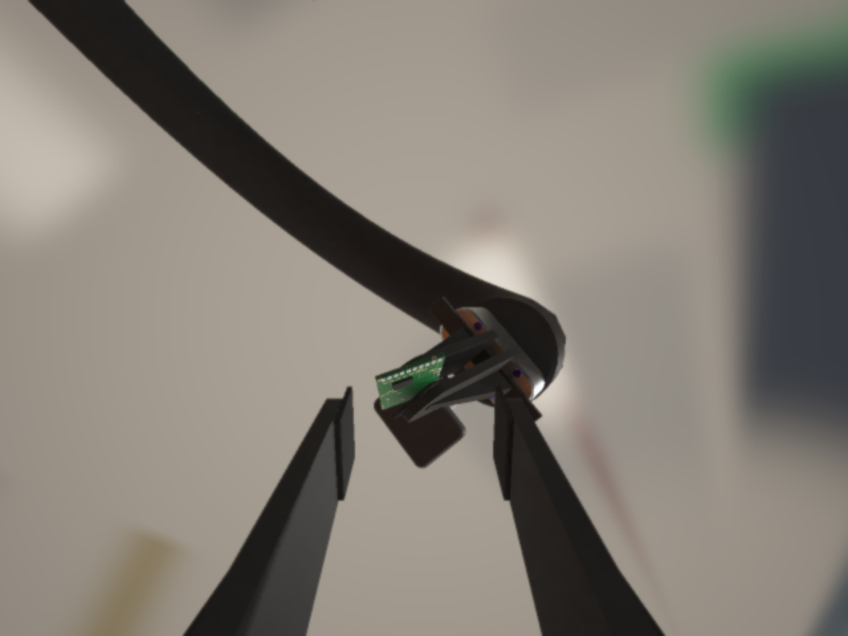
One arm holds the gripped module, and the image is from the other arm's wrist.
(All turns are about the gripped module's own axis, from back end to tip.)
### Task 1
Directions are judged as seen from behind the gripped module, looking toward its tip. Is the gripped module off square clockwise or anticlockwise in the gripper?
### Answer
anticlockwise
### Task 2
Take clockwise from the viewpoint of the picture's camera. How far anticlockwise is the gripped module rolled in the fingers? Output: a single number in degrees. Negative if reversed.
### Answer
-17
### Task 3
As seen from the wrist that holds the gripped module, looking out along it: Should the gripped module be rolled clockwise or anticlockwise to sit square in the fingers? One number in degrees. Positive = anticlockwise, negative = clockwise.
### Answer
-17
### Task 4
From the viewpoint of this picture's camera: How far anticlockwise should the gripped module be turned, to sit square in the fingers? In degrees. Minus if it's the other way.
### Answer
17
